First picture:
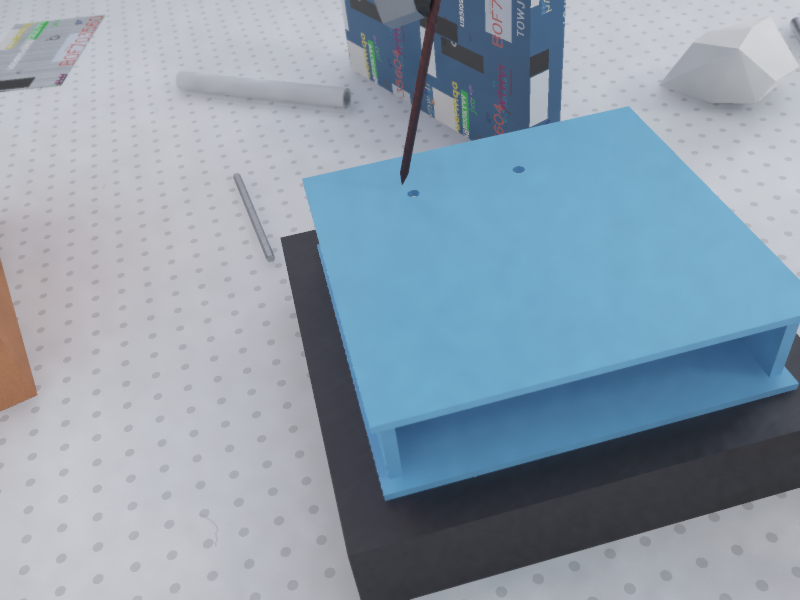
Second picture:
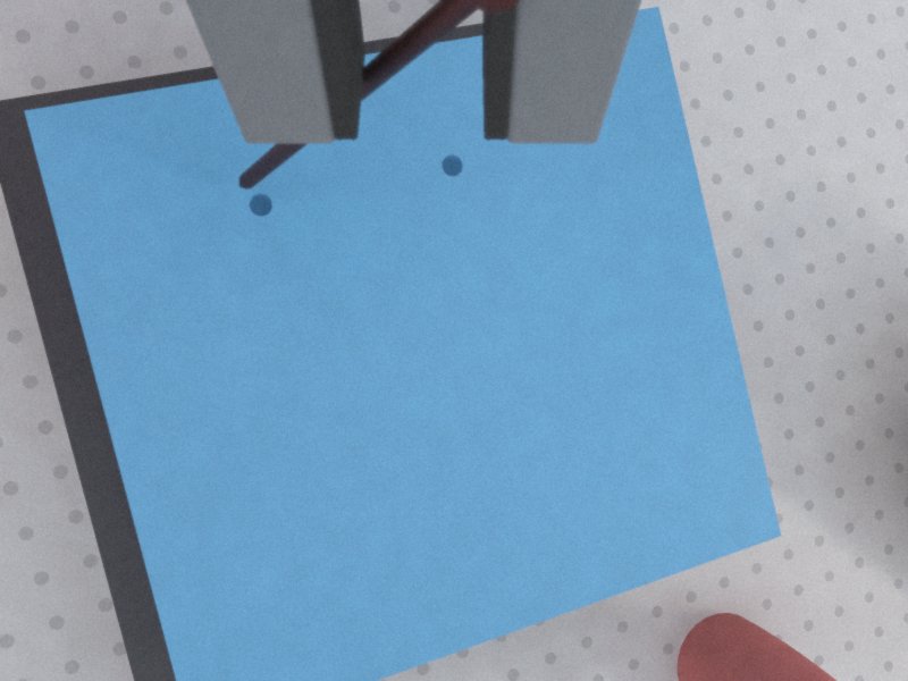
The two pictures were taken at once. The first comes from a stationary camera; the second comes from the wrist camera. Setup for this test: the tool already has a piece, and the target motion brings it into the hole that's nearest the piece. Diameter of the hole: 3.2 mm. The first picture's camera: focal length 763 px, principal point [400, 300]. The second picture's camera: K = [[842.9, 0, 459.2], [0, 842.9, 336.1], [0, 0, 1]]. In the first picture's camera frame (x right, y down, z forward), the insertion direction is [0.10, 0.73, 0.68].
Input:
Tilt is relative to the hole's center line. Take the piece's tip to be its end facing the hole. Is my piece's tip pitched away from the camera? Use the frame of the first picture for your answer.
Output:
No.
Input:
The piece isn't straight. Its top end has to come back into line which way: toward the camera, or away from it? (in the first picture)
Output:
toward
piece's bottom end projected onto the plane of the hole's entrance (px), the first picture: [402, 189]
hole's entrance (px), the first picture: [413, 193]
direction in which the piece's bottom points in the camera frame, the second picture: [-0.49, 0.06, 0.87]
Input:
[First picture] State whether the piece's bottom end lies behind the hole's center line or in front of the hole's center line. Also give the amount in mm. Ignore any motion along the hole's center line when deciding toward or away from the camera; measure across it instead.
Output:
2.3 mm behind
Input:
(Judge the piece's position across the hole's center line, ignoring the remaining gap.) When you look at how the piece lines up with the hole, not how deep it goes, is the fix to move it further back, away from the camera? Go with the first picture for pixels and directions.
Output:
No
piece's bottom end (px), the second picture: [240, 186]
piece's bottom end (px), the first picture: [402, 184]
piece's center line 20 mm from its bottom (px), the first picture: [414, 114]
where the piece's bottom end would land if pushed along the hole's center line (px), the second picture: [240, 188]
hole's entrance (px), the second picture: [260, 204]
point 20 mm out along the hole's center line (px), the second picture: [265, 176]
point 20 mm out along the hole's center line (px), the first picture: [406, 125]
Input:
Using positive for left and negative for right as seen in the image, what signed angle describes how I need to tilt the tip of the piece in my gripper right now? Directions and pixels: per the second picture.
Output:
-14.6°
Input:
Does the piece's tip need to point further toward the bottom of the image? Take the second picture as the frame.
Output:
No
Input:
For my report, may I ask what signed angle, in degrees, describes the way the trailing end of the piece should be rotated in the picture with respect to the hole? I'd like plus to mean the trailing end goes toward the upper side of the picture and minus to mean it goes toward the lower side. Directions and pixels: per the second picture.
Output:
-2.6°
